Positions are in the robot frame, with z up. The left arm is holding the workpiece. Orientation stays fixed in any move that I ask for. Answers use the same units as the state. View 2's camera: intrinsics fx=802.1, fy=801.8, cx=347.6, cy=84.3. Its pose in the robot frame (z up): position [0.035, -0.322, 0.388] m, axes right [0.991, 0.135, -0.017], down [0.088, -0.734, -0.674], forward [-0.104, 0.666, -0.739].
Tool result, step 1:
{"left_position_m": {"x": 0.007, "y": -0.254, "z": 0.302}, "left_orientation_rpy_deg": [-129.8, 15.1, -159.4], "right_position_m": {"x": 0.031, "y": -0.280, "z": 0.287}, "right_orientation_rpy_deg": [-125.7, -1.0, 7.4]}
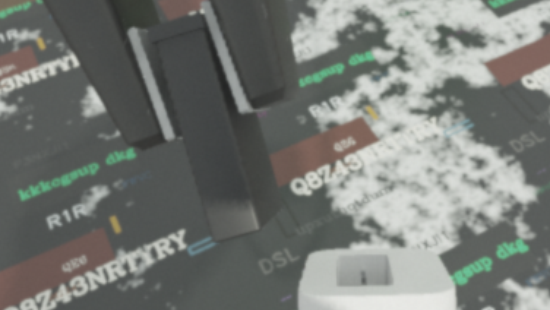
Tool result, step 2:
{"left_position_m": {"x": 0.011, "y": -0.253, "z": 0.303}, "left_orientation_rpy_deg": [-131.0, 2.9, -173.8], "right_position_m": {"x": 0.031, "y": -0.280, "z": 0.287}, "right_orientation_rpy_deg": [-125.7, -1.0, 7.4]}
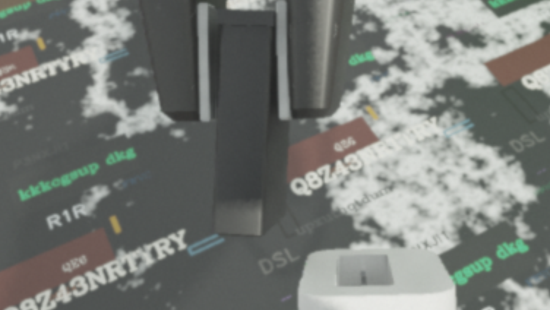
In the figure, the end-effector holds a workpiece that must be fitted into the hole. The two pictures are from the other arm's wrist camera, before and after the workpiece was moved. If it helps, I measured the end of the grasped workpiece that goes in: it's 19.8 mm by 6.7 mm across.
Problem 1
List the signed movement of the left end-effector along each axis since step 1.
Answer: {"x": 0.004, "y": 0.001, "z": 0.001}
